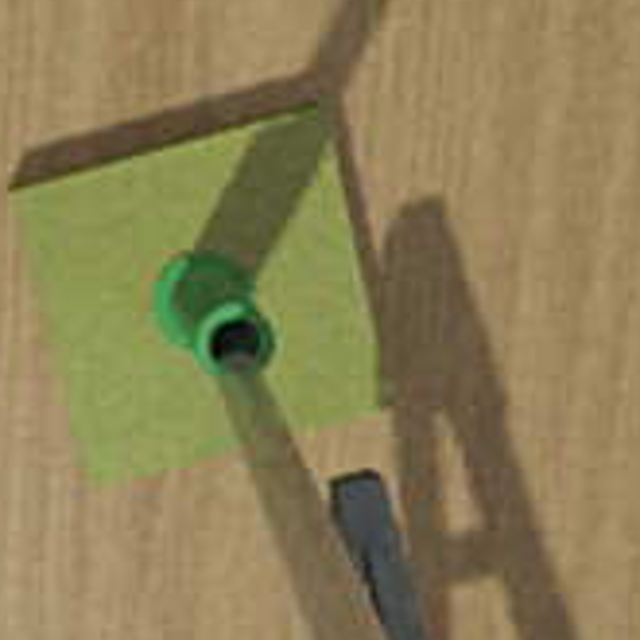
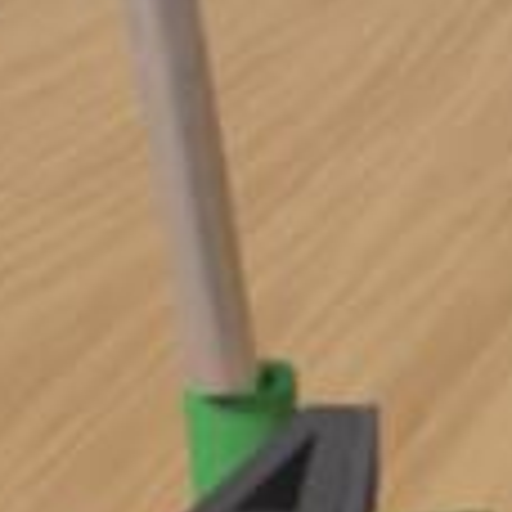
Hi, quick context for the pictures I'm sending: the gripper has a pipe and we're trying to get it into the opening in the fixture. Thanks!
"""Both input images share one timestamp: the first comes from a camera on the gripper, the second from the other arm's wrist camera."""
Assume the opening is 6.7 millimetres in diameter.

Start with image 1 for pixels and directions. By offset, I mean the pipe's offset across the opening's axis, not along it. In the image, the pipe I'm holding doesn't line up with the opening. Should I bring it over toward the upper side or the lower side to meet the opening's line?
upper
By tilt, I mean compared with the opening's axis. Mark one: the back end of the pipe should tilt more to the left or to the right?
right
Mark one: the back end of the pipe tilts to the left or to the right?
left
